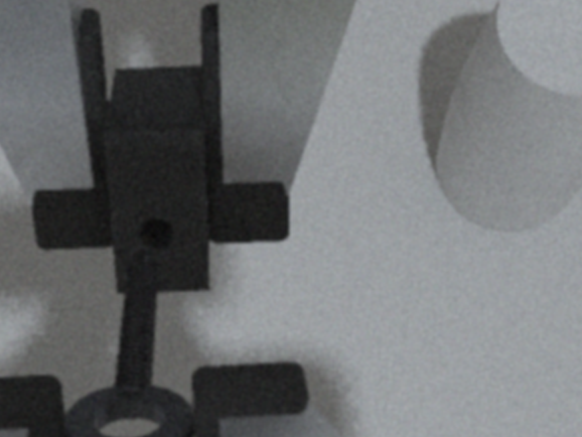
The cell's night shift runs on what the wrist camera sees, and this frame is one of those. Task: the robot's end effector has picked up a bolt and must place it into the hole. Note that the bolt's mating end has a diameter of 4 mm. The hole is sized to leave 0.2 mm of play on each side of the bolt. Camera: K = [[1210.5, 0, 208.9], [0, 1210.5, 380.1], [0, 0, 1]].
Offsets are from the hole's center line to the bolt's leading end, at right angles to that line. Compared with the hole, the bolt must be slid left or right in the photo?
Right

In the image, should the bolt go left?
No
